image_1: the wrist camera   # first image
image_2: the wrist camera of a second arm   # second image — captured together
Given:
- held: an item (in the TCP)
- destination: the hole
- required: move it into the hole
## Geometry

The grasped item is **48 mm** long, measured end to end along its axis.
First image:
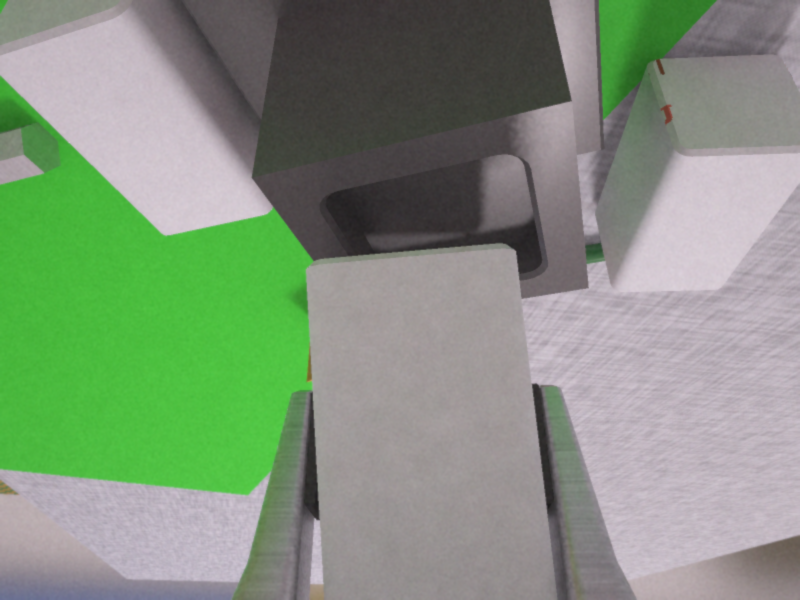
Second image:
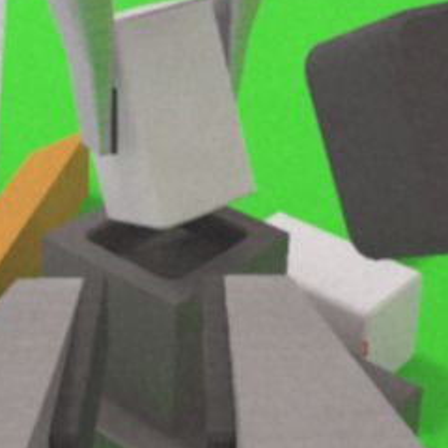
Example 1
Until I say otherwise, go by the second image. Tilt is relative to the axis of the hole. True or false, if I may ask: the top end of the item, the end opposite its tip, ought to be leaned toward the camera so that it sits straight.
True

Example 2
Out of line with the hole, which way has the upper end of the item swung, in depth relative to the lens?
Away from the lens

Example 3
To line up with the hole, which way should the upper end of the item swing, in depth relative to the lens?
Toward the lens

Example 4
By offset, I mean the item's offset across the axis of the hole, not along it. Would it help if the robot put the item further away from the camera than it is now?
No

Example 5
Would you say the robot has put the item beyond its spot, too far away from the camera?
Yes

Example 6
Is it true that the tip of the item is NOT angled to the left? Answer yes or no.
yes

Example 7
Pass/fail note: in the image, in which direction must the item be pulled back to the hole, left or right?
Left

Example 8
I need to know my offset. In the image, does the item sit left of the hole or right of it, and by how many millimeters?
Right of it, 3.3 mm
